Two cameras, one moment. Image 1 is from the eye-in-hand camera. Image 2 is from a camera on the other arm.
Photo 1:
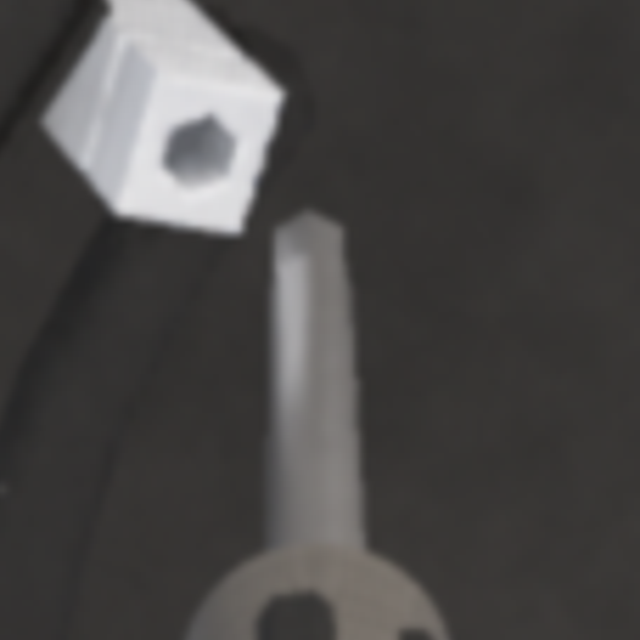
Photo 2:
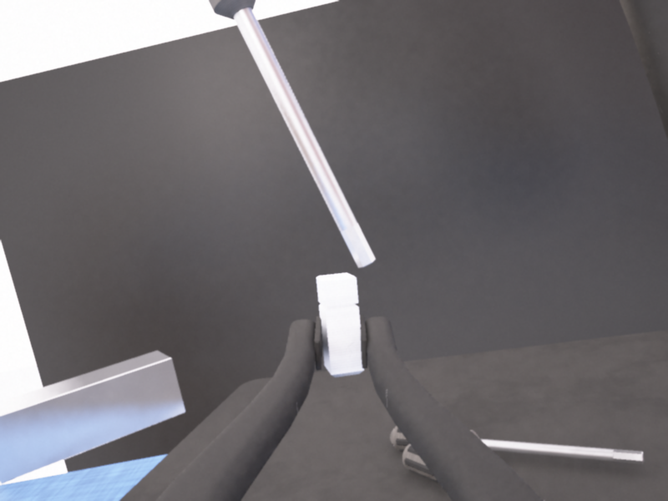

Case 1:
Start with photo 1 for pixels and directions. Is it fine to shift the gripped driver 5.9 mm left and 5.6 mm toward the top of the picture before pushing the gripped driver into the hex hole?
No. Tilt the gripped driver's rear end 20° right and 8° toward the bottom of the picture, pivoting on its tip. Twist it 19° clockwise, as seen from its rear end. Then make that move, and slide it straight in.

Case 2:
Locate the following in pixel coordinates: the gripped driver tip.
(309, 246)

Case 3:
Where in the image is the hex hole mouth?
(201, 156)

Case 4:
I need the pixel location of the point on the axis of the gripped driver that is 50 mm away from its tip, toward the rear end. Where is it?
(314, 533)

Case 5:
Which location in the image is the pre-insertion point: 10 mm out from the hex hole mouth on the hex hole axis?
(259, 219)

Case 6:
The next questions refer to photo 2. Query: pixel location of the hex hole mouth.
(335, 276)

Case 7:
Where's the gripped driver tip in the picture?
(367, 264)

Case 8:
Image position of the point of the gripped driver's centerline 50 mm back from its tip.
(271, 71)

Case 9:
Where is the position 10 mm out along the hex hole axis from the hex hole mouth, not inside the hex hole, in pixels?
(332, 235)

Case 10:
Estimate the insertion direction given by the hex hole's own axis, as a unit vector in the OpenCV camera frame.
[0.09, 0.99, 0.09]

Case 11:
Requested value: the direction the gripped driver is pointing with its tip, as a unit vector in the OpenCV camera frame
[0.45, 0.89, 0.13]

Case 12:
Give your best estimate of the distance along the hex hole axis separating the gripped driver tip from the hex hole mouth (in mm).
2.5 mm

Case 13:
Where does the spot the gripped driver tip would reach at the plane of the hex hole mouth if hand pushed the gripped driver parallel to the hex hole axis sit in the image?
(368, 274)

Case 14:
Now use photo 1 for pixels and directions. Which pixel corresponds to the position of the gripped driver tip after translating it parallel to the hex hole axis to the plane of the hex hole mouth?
(295, 230)

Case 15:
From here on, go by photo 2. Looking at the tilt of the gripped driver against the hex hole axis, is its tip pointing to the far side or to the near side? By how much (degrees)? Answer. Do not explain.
Far side, 3°
